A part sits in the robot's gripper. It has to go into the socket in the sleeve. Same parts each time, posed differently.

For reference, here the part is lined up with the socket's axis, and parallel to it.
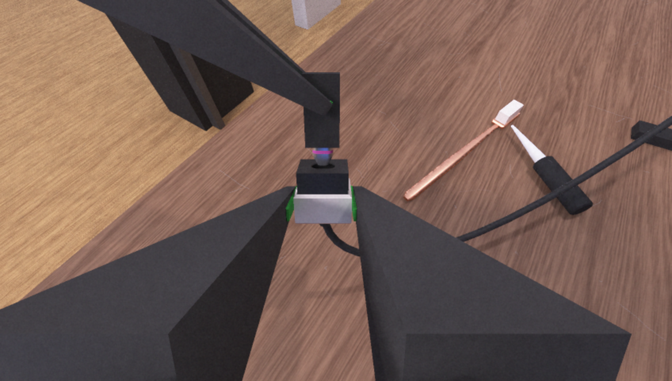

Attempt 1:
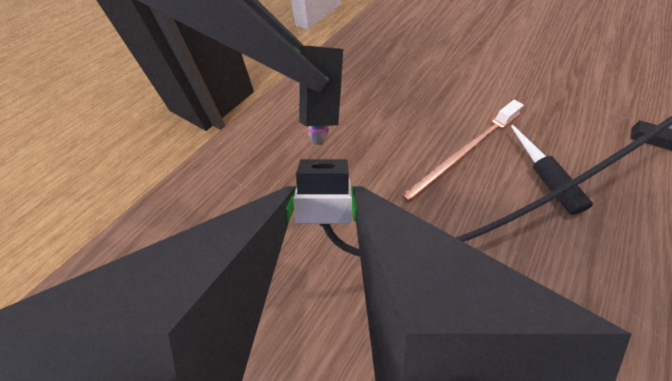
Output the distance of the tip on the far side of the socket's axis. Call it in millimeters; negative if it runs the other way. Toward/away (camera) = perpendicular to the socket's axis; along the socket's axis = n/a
+0.8
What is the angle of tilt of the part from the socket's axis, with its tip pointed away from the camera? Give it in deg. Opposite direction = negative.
-1.7
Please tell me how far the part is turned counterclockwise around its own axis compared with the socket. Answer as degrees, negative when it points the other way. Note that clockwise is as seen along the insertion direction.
+26.1
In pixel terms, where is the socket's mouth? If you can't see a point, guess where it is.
(323, 165)
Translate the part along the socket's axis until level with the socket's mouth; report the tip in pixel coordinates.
(318, 165)

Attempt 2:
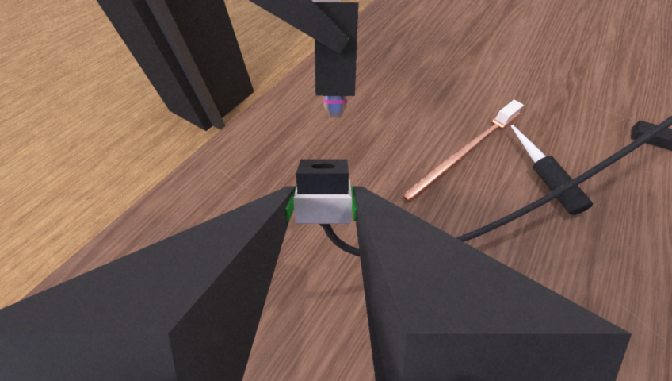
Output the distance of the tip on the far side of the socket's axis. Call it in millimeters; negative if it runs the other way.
-6.6
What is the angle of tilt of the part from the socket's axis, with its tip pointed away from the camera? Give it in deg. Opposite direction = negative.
+2.2
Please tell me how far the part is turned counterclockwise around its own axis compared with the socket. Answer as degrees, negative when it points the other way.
-0.4
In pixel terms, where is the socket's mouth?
(323, 165)
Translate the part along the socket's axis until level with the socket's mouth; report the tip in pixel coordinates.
(335, 171)

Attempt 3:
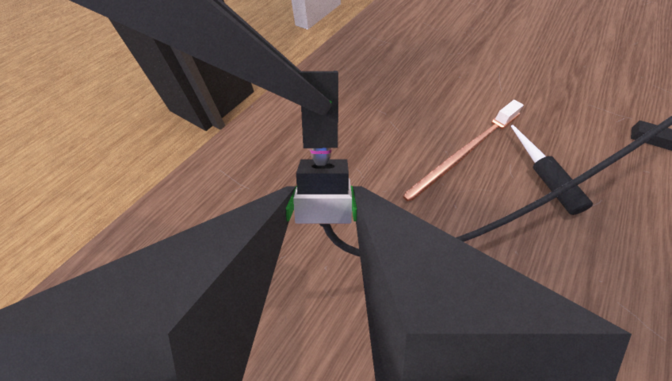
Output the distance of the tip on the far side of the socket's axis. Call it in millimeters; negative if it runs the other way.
-1.4
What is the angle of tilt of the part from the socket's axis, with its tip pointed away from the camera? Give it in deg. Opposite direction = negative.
+0.9
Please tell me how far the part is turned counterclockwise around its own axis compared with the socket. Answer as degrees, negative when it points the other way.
+1.7
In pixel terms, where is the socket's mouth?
(323, 165)
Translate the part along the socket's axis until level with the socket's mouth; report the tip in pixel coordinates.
(321, 167)

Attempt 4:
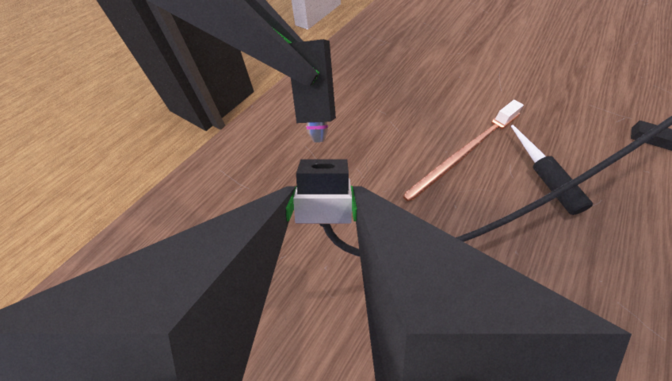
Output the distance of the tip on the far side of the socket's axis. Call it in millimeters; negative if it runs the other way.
-1.9
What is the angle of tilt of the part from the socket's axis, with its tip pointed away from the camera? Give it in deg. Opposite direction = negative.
-3.7
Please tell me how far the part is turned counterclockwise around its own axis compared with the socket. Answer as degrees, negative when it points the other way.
-13.6
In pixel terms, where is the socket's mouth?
(323, 165)
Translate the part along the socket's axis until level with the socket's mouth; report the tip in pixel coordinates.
(319, 167)

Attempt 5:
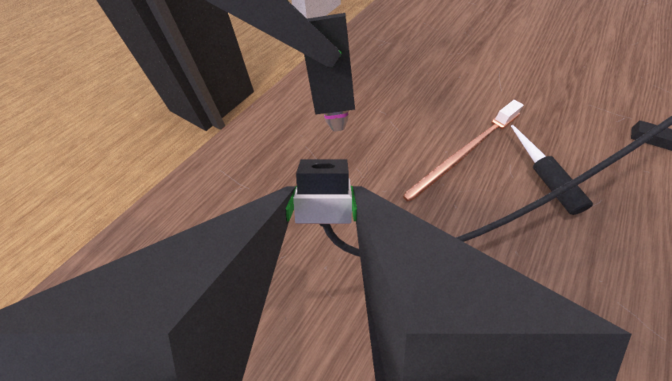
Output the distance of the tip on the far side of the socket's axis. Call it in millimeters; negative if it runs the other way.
-10.7
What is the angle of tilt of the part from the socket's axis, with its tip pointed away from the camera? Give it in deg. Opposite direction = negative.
+11.2
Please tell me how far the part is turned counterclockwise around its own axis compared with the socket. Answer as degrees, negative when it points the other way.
-1.8
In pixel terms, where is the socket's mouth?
(323, 165)
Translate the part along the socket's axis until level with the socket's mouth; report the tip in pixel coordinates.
(338, 174)

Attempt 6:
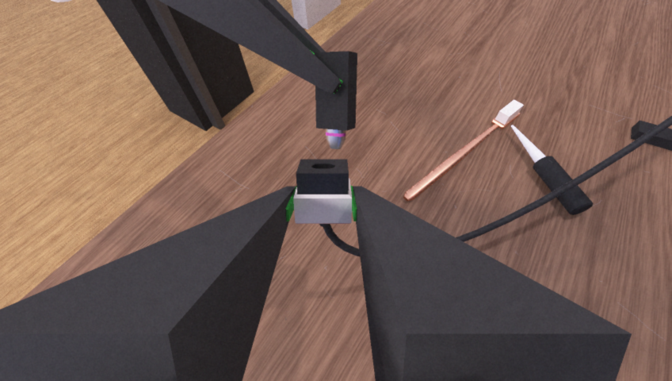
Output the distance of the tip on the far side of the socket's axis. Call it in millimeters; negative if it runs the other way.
0.0
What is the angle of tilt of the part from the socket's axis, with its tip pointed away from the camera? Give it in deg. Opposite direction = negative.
-4.9
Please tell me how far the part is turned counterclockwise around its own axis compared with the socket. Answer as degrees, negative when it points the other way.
-26.5
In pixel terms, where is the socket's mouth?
(323, 165)
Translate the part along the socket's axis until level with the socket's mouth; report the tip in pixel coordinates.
(335, 165)

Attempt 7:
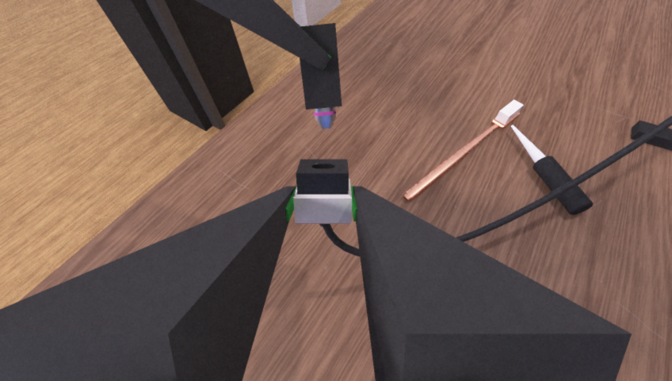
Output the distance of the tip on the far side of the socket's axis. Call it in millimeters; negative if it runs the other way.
-0.1
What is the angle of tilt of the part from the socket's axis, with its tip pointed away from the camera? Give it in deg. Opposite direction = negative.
-3.6
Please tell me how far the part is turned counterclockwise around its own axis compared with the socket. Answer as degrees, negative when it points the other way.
0.0
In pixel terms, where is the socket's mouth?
(323, 165)
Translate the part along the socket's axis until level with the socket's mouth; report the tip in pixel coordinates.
(326, 165)
